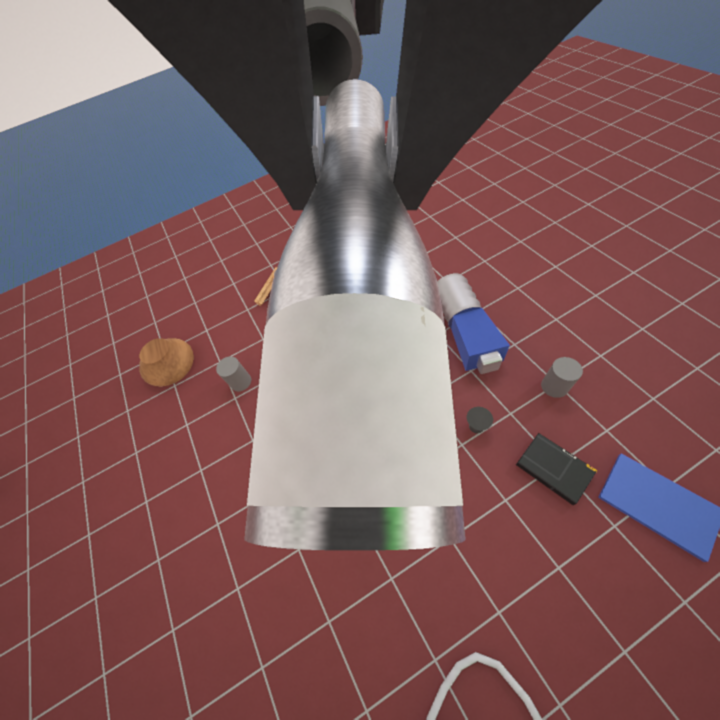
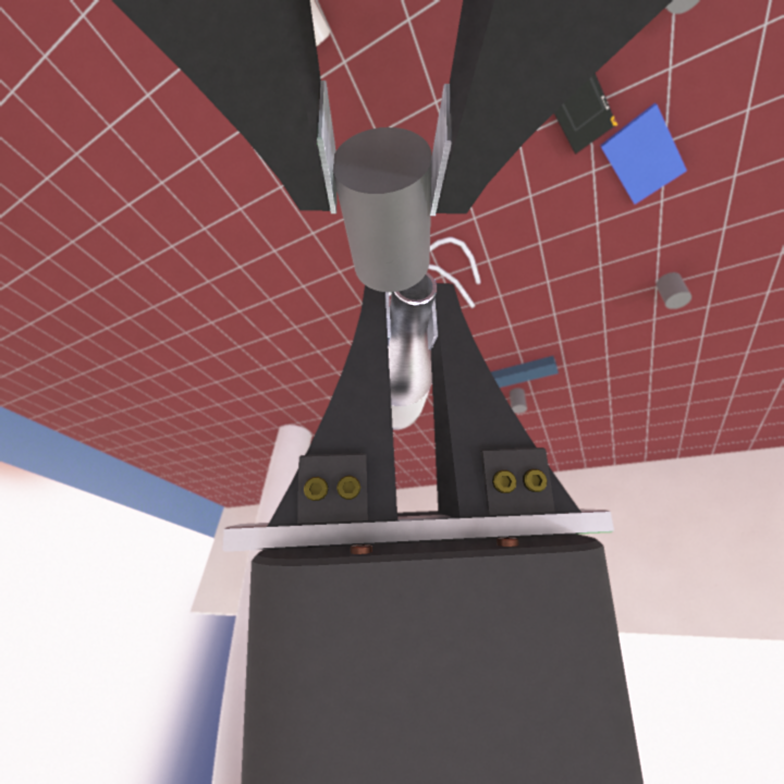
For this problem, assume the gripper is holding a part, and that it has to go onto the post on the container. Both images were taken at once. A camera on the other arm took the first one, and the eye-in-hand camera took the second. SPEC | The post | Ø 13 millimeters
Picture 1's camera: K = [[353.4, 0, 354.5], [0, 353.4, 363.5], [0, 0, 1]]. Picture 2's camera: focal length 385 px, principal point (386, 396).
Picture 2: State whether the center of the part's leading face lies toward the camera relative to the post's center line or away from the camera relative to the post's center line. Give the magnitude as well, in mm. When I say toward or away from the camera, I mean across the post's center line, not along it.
toward, 4 mm

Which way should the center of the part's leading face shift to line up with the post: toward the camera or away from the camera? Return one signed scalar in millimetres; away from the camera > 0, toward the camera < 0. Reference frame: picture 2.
4

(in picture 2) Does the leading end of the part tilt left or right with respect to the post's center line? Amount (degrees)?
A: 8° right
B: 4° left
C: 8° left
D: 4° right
A

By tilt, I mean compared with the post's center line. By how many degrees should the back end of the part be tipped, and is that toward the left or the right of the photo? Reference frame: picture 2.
8°, toward the right.

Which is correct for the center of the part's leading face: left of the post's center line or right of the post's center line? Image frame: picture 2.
left

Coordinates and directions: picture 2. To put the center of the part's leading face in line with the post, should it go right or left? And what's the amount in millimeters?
right, 7 mm

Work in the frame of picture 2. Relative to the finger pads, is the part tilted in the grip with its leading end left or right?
right
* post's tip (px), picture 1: (354, 111)
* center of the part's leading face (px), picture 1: (321, 62)
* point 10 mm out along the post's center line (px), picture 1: (354, 81)
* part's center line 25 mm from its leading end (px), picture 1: (310, 2)
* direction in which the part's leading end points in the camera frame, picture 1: [0.14, 0.92, -0.36]
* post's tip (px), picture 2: (414, 285)
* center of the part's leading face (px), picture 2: (391, 262)
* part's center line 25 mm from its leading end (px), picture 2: (382, 170)
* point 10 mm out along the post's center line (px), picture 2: (419, 260)
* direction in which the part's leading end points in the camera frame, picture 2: [0.09, 0.41, 0.91]
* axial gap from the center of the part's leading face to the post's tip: 12 mm
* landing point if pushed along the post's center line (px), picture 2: (388, 293)
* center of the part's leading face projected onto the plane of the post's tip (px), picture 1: (319, 97)

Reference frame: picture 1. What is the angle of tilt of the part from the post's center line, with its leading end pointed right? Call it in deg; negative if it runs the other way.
8

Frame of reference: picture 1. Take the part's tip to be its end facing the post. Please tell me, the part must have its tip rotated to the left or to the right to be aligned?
To the left.
